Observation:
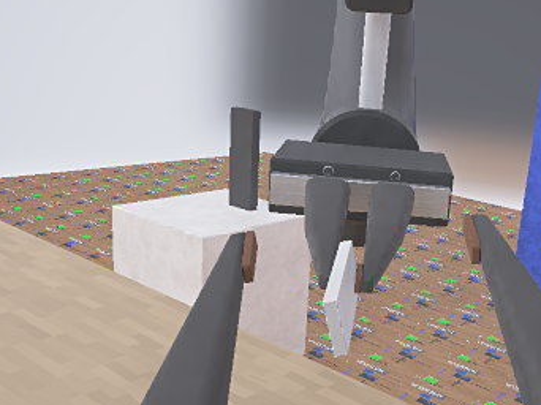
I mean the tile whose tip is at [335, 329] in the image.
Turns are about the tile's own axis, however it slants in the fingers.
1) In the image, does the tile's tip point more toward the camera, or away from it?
Toward
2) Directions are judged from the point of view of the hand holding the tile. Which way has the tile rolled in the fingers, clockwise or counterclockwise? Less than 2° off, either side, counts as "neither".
Clockwise
